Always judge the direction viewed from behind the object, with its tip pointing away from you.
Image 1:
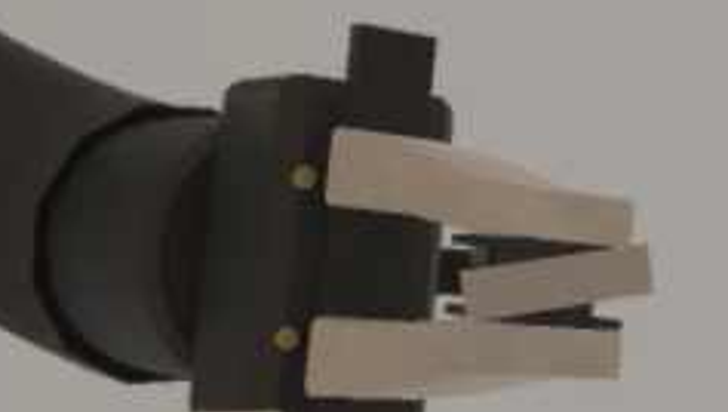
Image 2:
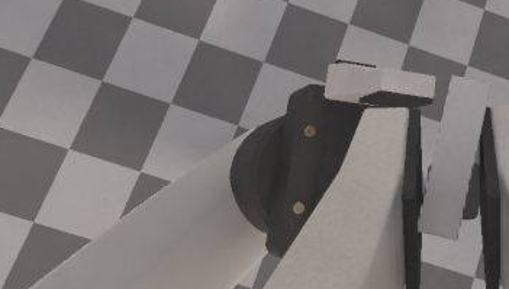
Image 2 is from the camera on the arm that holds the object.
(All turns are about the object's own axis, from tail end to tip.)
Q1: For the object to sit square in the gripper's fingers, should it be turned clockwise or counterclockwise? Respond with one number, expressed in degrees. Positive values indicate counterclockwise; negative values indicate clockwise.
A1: 14

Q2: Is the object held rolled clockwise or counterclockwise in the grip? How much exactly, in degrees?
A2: clockwise, 14°

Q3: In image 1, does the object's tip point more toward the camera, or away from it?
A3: toward

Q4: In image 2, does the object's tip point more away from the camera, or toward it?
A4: away
